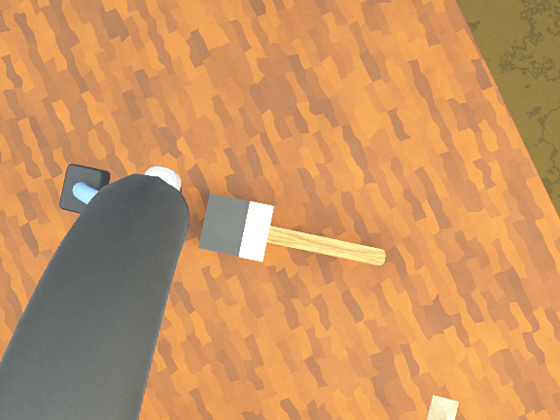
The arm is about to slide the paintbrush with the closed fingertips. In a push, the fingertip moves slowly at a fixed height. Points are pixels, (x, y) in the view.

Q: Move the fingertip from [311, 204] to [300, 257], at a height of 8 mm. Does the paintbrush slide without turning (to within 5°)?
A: No

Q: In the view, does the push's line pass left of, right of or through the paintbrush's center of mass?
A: Right of it

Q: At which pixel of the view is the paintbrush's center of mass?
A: [269, 233]
